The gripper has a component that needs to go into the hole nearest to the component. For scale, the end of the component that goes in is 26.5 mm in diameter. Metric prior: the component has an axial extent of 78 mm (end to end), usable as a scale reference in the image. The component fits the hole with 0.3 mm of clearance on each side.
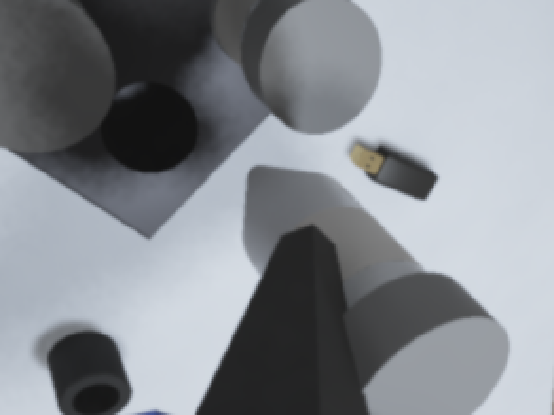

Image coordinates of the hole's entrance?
(151, 130)

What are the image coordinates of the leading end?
(259, 177)

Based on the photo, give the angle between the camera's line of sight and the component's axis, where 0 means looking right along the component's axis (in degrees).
35 degrees

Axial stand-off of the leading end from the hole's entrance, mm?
46 mm

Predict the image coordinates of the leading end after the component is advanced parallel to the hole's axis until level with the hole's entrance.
(201, 105)

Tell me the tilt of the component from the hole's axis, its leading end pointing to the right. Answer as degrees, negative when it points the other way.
-1

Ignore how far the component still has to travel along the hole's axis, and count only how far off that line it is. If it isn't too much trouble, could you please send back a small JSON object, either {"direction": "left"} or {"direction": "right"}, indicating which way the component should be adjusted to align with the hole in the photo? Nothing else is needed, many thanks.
{"direction": "left"}

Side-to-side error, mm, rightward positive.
16 mm

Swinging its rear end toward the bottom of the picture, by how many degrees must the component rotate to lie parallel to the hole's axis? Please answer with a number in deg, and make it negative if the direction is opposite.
-1

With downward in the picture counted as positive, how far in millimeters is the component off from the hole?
-4 mm

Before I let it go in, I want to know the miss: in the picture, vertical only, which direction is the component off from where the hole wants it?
Up
